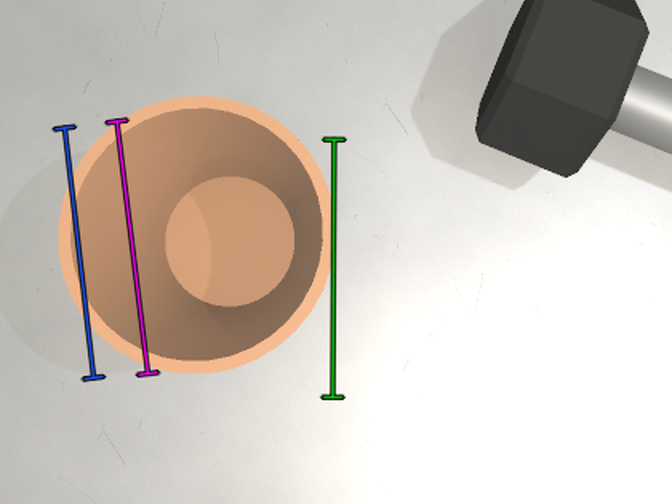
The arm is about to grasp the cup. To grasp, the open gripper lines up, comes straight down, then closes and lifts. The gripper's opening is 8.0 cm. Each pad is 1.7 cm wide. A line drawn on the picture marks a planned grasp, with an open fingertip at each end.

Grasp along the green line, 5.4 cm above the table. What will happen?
It slips out as the fingers close.
